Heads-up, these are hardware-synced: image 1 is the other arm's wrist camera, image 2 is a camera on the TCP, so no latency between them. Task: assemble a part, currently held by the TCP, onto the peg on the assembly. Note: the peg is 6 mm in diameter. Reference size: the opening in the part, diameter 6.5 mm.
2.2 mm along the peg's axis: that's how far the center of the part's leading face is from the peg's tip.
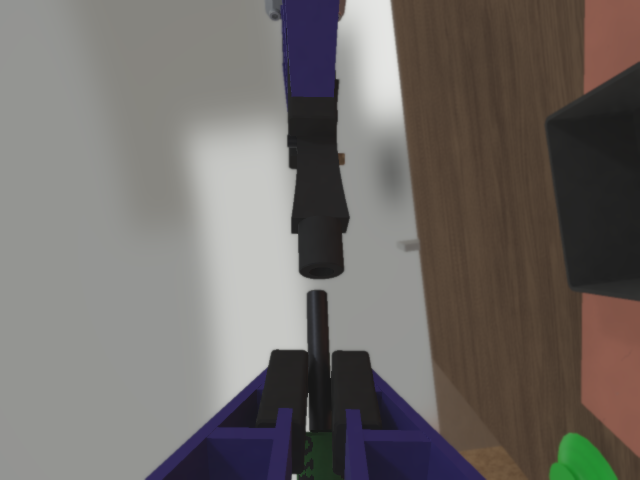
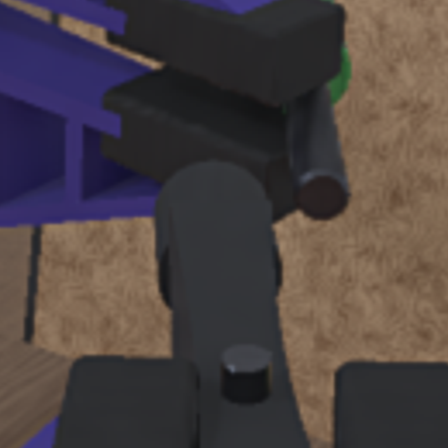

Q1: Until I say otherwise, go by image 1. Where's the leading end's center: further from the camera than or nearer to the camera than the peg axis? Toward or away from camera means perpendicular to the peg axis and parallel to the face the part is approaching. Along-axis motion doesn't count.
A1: nearer
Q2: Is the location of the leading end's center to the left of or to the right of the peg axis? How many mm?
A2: 1.5 mm right
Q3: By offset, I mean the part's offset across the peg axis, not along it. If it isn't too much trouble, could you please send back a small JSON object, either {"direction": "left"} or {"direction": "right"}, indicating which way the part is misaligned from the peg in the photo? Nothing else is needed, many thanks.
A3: {"direction": "right"}
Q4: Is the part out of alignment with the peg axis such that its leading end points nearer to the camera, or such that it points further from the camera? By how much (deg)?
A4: 3.5° nearer
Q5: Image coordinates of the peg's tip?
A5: (316, 291)
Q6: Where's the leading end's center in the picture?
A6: (321, 271)
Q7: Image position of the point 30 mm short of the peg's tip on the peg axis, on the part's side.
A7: (314, 197)
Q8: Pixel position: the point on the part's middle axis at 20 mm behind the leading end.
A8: (318, 205)
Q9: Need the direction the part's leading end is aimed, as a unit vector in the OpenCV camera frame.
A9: [0.04, 0.90, -0.43]
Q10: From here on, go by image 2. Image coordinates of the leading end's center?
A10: (211, 212)
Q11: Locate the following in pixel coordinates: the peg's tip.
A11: (322, 197)
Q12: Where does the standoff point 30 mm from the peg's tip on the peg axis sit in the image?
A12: (347, 350)
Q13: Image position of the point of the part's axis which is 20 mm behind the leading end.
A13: (225, 310)
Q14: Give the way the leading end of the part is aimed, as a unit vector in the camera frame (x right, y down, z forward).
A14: [-0.06, -0.29, 0.95]
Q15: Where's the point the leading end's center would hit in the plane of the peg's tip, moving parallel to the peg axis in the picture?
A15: (211, 203)
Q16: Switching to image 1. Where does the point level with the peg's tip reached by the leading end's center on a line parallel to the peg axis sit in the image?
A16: (321, 280)
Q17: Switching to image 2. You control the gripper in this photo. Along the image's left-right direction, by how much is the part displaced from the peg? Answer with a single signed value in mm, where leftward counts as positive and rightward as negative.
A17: +11.6 mm
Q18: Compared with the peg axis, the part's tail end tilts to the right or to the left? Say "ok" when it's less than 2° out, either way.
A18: right
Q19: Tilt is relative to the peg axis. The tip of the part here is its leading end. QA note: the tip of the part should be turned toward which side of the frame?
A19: Right
